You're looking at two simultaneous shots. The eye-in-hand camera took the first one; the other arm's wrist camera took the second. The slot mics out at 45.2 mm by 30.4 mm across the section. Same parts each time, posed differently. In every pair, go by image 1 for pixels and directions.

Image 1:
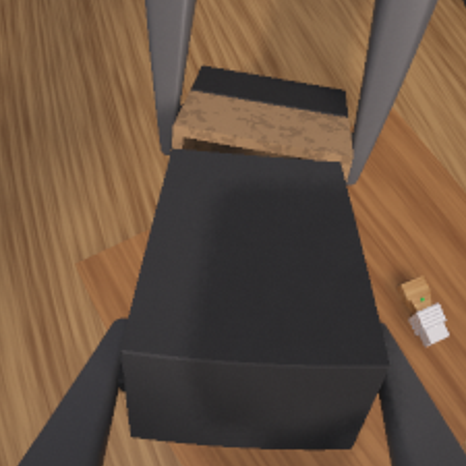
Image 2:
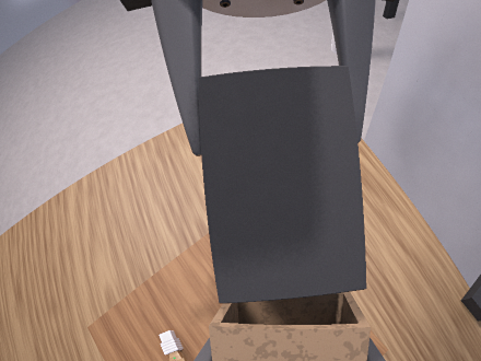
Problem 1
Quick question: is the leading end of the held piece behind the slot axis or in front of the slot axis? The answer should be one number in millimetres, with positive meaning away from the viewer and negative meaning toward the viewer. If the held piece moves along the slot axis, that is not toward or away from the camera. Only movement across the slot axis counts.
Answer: -6.1
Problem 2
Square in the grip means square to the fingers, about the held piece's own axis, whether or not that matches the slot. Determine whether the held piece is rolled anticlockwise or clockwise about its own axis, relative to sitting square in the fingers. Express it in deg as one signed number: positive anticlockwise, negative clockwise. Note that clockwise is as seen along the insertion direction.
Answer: -5

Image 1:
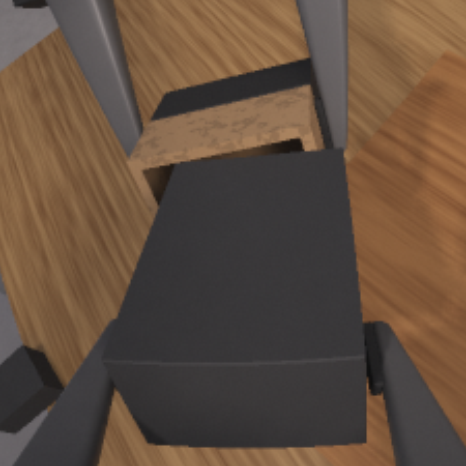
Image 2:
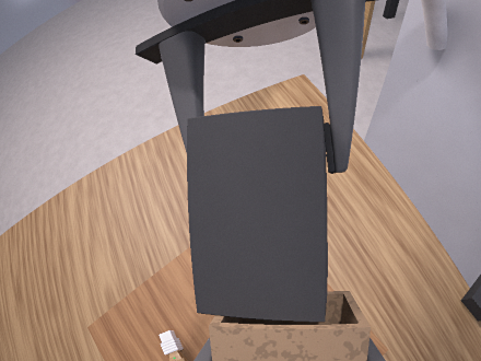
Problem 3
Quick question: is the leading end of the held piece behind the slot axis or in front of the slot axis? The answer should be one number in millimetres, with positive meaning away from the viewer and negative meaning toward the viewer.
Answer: -2.2
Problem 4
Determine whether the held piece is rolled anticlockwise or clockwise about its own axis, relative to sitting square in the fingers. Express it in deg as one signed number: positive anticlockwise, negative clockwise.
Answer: 9

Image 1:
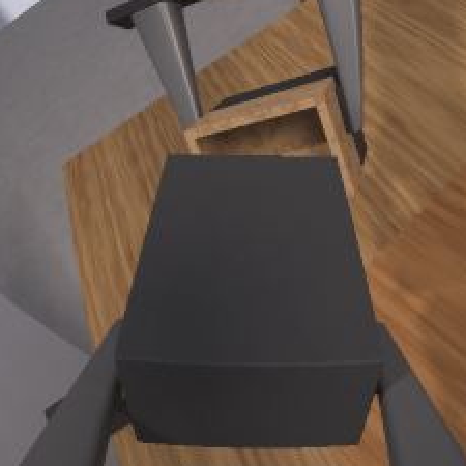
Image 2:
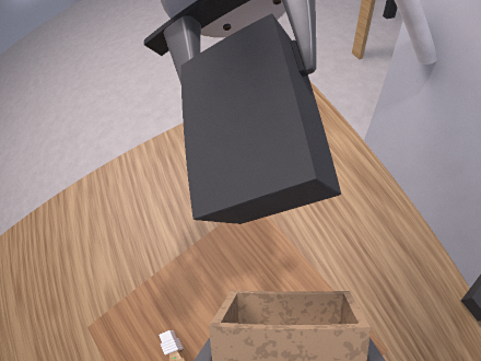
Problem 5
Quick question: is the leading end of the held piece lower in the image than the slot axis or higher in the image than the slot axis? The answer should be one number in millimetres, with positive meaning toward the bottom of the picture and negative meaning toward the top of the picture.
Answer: -5.1
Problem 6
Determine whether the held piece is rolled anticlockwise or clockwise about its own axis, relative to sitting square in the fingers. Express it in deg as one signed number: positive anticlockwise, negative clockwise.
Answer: 0

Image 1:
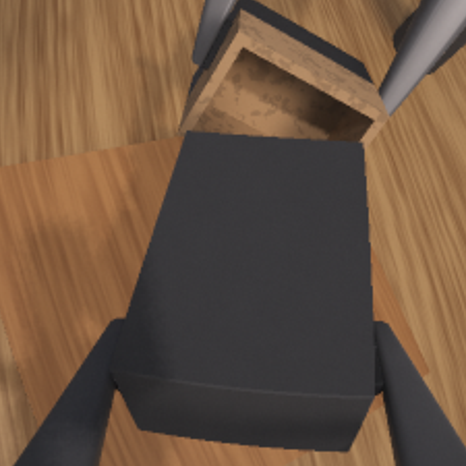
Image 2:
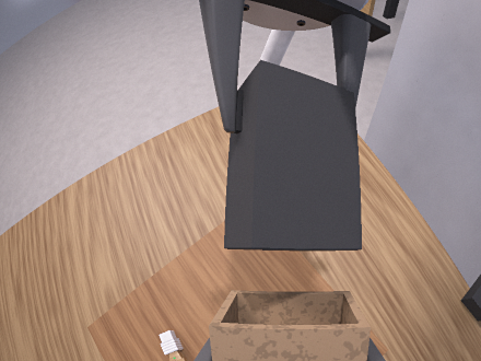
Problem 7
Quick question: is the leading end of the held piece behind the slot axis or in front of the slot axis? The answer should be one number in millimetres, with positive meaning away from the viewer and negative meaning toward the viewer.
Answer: 4.8
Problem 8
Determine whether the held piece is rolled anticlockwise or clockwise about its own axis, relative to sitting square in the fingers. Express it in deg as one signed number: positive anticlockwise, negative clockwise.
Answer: 1
